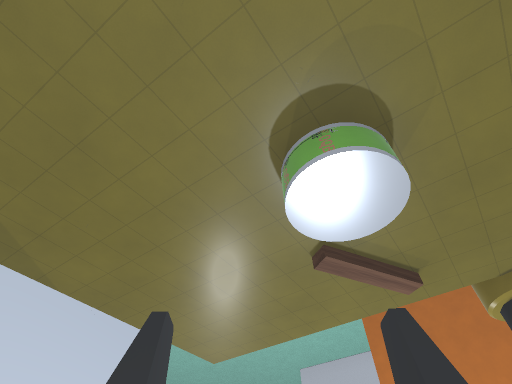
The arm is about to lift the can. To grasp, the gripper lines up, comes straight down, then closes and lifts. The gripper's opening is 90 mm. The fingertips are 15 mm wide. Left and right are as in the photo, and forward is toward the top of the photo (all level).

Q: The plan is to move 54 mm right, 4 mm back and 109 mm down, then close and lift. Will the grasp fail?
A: No.
